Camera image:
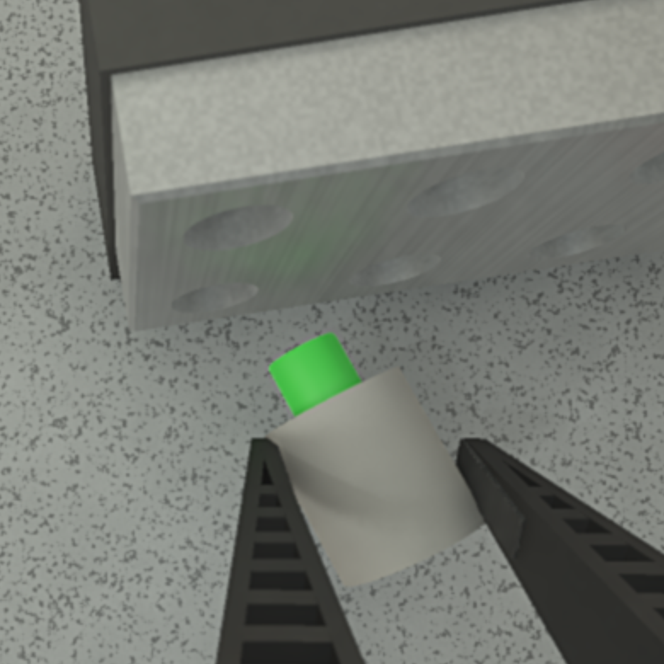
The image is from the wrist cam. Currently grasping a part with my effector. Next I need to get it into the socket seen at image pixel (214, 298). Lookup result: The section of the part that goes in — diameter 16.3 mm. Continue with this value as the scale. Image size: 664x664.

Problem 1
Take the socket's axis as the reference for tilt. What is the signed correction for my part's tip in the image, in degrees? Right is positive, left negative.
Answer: 17.7°
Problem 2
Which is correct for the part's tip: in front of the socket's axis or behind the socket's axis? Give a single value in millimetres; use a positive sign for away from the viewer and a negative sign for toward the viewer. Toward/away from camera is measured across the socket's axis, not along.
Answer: 15.2
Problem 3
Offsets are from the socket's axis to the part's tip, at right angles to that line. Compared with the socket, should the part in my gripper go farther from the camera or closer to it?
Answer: It should go closer to the camera.
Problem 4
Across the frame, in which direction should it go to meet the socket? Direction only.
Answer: left
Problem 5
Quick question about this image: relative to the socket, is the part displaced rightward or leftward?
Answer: It's displaced rightward.
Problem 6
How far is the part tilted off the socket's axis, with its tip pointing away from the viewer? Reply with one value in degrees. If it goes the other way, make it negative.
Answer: -4.4
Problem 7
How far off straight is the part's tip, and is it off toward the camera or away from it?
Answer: 4.4°, toward the camera
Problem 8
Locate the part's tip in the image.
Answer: (300, 350)
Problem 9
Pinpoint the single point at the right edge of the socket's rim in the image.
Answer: (258, 289)
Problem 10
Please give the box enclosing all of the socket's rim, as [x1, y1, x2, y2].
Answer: [171, 282, 258, 312]
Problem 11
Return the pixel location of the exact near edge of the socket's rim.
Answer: (210, 286)
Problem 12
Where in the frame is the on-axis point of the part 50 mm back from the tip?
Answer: (413, 552)
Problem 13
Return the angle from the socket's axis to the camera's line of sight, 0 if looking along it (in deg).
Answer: 73.7°
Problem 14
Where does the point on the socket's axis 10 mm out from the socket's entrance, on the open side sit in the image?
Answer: (222, 343)
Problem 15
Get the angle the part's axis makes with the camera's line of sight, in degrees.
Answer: 83.5°
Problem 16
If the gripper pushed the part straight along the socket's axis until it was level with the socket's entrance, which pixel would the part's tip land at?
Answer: (291, 301)
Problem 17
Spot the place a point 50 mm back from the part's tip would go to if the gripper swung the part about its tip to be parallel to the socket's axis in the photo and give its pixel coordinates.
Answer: (343, 574)
